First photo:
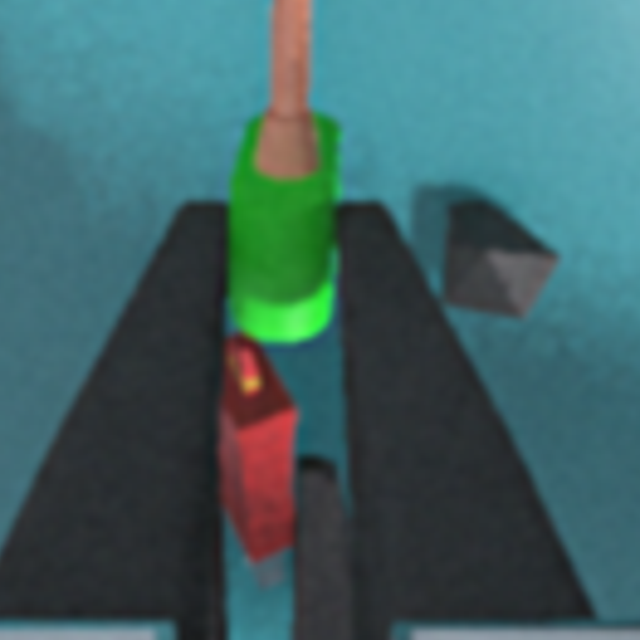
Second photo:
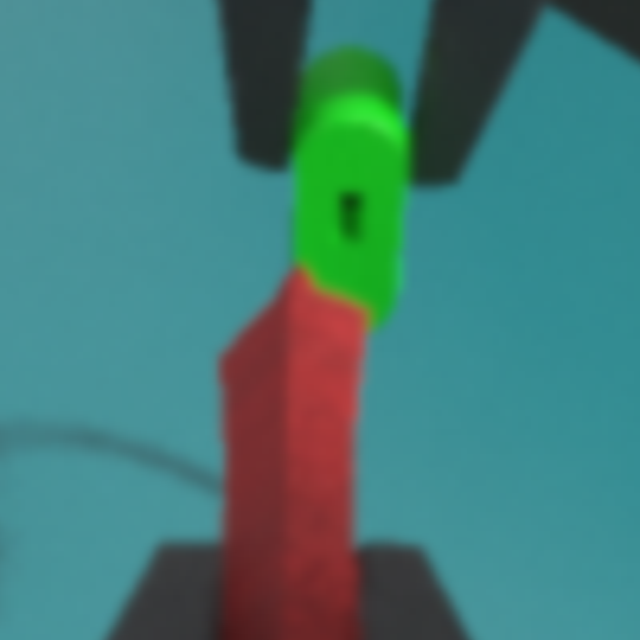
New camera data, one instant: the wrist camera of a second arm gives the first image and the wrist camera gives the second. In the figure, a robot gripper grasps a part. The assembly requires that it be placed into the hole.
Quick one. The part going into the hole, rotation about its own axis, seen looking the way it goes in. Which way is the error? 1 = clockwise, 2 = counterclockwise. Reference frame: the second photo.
1
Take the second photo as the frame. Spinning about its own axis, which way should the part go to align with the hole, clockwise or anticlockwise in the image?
It should go anticlockwise.
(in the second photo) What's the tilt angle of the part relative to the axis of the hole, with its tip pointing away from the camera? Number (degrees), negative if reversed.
-18
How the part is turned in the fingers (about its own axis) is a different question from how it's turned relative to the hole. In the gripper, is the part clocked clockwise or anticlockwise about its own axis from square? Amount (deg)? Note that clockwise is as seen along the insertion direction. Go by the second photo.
Can't tell exactly from this view: probably between 60 degrees clockwise and 25 degrees clockwise. A closer look or another angle would help.
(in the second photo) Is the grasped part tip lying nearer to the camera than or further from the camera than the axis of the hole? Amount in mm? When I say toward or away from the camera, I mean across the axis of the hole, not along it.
0.6 mm further
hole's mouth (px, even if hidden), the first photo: (286, 287)
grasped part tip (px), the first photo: (241, 344)
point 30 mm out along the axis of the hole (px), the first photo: (283, 482)
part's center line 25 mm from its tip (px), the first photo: (251, 450)
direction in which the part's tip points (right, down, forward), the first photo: [-0.03, -0.67, -0.74]
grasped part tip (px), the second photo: (293, 272)
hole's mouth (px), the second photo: (350, 218)
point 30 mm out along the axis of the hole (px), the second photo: (351, 404)
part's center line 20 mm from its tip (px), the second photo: (287, 452)
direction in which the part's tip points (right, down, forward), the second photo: [0.02, -0.87, 0.48]
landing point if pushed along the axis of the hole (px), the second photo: (295, 222)
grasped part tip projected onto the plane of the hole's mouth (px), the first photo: (240, 281)
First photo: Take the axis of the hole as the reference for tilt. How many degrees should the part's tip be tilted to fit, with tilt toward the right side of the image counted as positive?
2°
